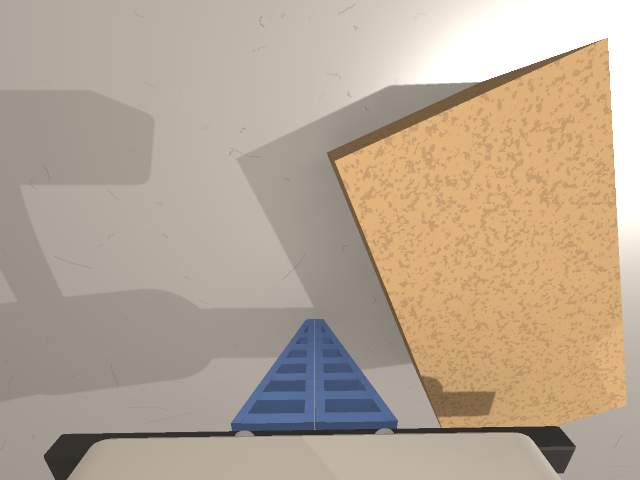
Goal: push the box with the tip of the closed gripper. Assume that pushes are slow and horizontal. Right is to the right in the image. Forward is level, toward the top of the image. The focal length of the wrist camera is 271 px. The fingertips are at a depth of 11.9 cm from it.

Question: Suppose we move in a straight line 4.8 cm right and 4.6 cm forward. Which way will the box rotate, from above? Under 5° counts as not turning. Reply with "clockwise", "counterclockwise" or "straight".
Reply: clockwise

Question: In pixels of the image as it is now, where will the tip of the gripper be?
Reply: (439, 226)

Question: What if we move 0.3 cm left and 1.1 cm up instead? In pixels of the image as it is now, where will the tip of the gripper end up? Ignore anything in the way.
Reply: (308, 346)

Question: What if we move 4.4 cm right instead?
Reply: (414, 326)

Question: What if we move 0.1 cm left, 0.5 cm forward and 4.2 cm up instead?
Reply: (312, 408)

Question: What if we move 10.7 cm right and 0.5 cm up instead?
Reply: (564, 332)
